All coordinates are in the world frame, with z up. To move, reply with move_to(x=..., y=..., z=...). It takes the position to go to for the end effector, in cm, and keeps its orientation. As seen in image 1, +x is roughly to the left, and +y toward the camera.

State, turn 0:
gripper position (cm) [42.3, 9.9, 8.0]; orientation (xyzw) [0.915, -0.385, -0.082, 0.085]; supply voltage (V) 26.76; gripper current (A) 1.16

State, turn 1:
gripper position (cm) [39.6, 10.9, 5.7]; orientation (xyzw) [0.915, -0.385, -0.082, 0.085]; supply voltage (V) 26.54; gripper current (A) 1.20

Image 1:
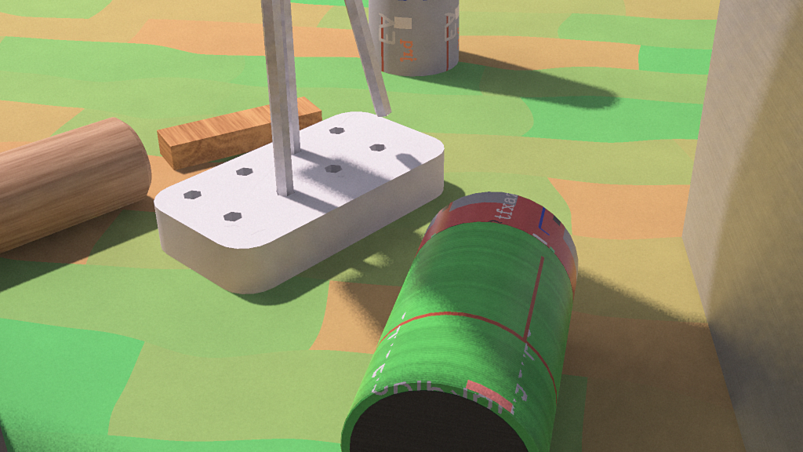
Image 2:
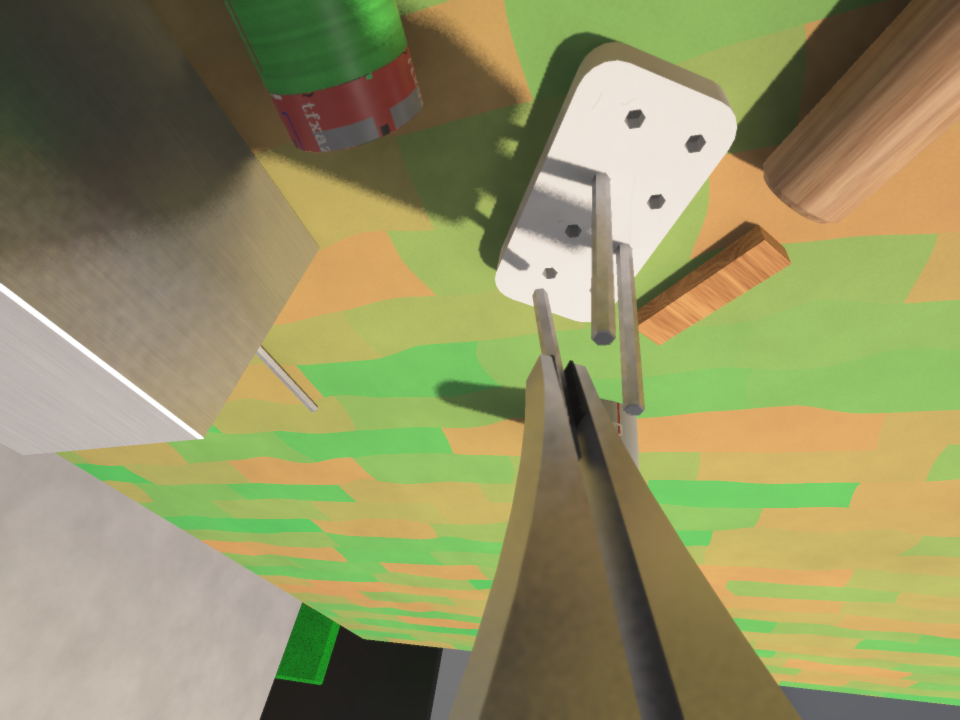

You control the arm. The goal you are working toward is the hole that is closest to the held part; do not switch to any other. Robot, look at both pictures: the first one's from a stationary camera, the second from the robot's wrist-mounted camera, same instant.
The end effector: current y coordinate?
10.9

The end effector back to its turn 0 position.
move_to(x=42.3, y=9.9, z=8.0)
